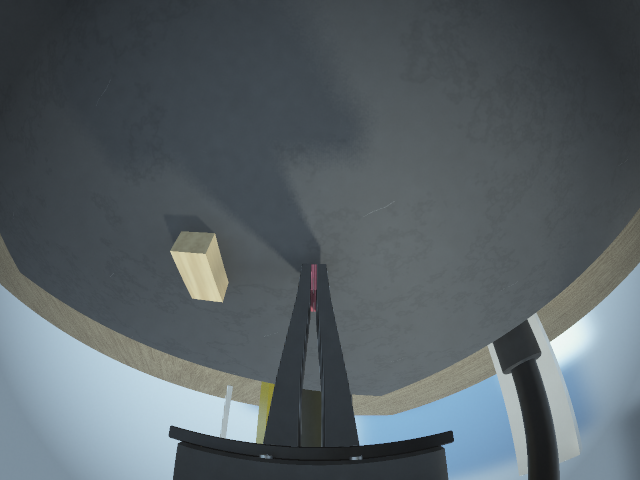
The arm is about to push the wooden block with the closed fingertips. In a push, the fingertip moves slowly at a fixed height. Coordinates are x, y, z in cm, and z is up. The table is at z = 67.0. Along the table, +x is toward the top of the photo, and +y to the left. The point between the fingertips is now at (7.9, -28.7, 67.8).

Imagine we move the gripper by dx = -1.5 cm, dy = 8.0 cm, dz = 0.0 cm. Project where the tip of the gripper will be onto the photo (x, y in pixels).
(201, 286)

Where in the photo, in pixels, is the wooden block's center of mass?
(201, 268)

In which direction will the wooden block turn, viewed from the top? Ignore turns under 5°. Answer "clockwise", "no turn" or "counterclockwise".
clockwise
